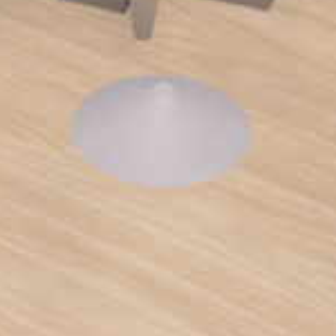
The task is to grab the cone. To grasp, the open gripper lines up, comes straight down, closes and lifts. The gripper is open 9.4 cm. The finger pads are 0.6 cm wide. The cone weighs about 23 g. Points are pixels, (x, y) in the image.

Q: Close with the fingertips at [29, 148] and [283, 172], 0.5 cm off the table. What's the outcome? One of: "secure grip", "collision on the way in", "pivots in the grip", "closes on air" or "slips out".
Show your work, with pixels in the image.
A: Way in: clear.
The fingers overlap it by 0.3 cm from their tips.
They meet a corner or a slope.
That's too steep for friction to hold.
Answer: slips out
